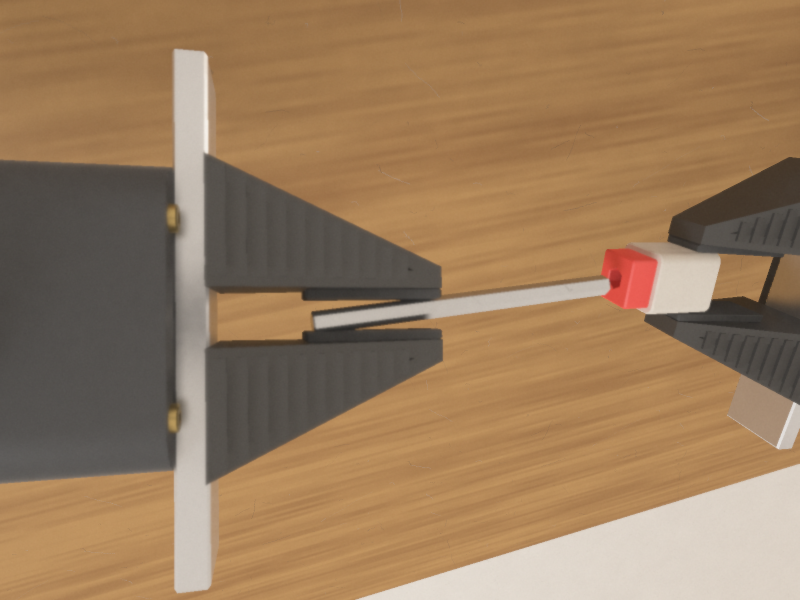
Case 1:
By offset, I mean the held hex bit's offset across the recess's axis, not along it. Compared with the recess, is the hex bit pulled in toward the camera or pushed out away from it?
Pulled in
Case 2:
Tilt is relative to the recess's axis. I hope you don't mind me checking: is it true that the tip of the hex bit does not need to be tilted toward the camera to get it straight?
No
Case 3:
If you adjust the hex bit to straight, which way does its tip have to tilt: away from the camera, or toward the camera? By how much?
Toward the camera, 3 degrees
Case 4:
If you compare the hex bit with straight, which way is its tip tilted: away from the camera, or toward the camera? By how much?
Away from the camera, 3 degrees
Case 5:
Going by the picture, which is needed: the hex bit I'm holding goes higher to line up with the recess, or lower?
higher
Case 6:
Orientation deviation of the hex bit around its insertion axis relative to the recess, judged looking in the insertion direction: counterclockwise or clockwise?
counterclockwise
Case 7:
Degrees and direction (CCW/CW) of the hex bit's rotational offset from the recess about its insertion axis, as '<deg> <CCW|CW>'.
24 CCW
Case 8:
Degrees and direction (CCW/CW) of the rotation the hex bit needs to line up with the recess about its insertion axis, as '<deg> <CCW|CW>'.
24 CW
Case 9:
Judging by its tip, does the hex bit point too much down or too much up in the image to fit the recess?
up
